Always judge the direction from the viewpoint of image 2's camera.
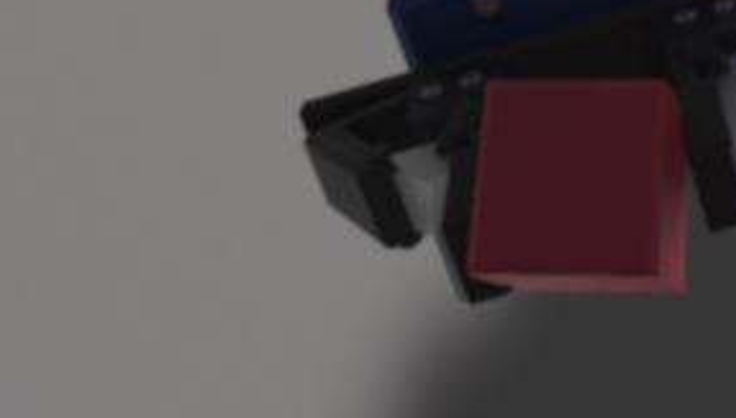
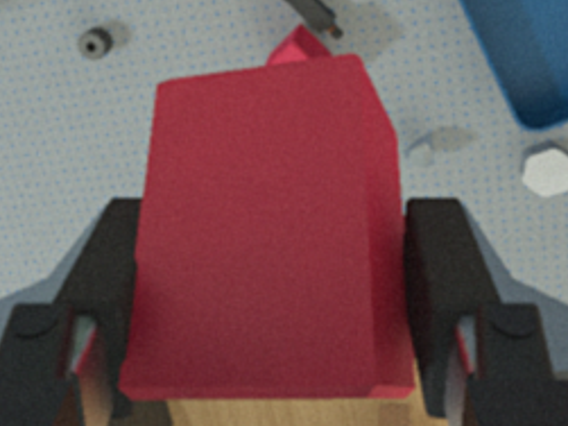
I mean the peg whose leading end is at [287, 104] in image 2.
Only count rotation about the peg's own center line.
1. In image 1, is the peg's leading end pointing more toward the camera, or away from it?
Toward
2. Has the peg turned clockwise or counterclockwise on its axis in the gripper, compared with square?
Counterclockwise
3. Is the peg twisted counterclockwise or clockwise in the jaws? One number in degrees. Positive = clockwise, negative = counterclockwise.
-16
